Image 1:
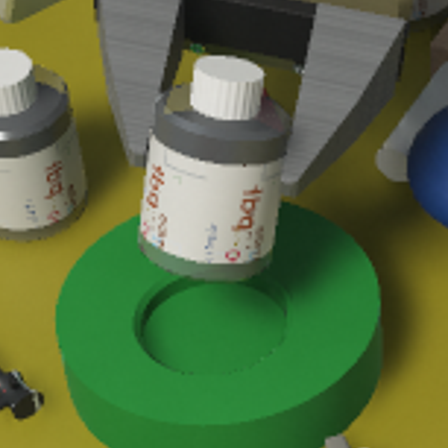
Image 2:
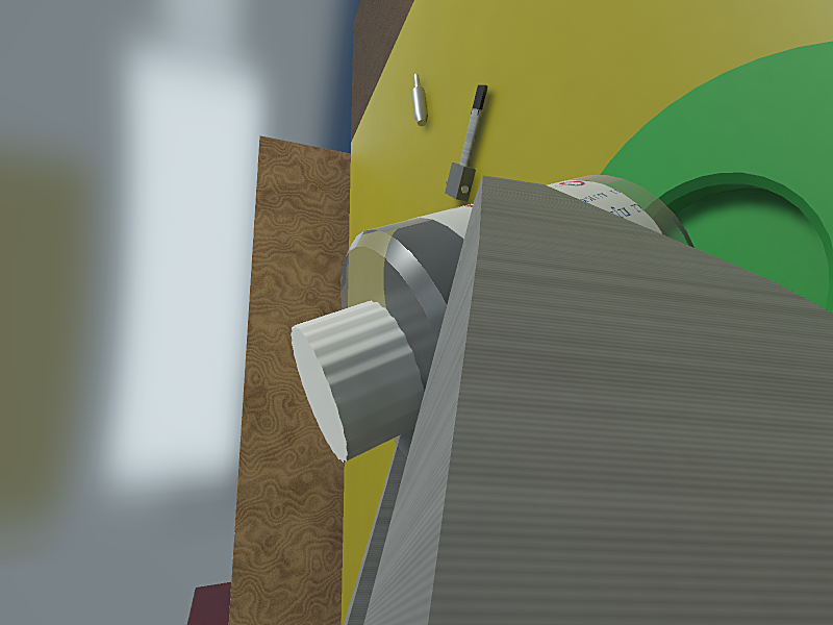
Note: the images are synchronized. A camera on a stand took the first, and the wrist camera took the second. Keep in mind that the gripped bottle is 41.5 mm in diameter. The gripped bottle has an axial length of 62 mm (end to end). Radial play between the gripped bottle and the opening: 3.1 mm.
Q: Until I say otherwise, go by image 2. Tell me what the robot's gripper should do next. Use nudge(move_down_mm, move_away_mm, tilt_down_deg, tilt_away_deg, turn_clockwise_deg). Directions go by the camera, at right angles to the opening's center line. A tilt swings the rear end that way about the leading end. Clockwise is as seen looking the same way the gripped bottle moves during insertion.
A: nudge(0.1, 0.3, -20, 8, 0)
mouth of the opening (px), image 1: (213, 317)
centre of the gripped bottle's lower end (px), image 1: (203, 254)
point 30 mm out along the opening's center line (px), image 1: (203, 249)
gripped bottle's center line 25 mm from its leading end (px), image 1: (214, 181)
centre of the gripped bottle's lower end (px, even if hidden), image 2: (602, 277)
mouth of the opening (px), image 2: (693, 288)
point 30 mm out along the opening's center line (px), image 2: (591, 277)
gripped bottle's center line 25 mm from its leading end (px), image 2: (510, 315)
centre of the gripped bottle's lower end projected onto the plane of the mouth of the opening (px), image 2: (694, 288)
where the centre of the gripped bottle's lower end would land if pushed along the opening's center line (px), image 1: (212, 316)
